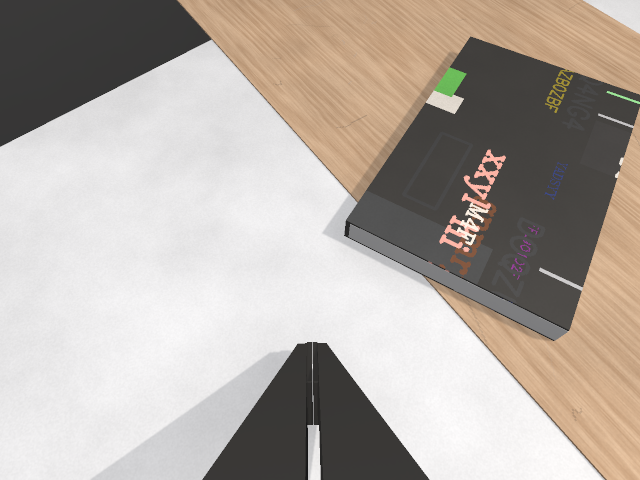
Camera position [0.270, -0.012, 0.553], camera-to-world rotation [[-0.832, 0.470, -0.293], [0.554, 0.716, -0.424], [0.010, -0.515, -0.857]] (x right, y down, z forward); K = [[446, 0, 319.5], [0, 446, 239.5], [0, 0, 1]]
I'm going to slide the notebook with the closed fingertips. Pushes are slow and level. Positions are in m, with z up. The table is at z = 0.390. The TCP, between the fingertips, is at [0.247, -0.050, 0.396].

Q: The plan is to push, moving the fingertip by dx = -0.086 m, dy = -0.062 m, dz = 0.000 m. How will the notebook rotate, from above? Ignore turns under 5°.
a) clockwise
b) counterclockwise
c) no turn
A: a

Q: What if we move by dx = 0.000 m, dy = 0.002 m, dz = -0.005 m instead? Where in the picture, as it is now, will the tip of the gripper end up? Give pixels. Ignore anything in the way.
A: [316, 370]

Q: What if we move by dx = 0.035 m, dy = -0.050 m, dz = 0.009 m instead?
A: [154, 291]

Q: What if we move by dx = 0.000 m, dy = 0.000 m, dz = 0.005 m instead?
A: [312, 356]
